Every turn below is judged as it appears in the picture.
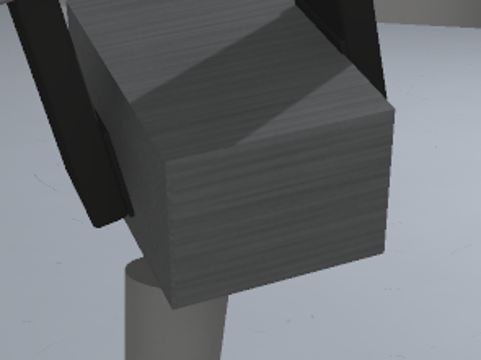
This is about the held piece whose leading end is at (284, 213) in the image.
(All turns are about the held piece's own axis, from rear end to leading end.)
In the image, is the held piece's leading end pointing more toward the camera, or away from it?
Toward
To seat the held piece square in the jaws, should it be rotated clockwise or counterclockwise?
Counterclockwise
